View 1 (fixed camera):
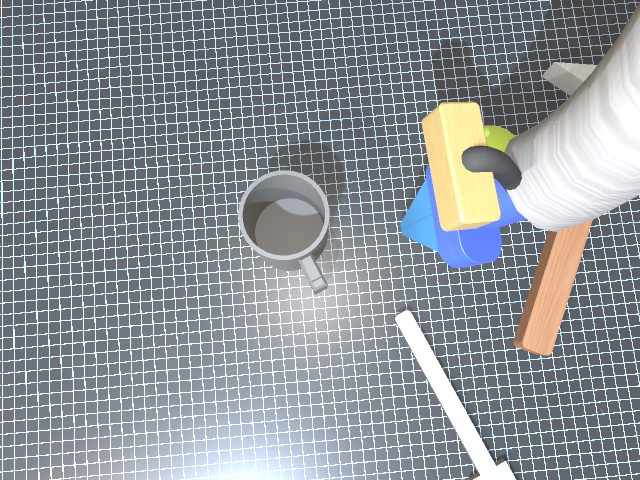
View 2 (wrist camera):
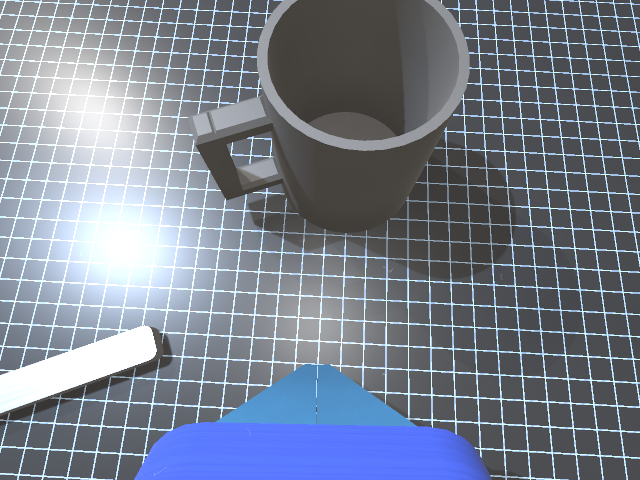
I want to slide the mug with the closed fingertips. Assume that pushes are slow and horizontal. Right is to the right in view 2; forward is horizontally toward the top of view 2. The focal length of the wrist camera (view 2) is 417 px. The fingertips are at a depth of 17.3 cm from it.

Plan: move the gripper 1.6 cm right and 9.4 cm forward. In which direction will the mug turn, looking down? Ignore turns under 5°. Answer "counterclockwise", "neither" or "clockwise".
counterclockwise

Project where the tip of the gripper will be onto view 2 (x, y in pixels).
(350, 163)

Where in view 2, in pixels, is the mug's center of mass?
(338, 136)

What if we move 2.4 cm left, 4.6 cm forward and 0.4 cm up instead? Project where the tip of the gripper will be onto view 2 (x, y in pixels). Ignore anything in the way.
(262, 259)
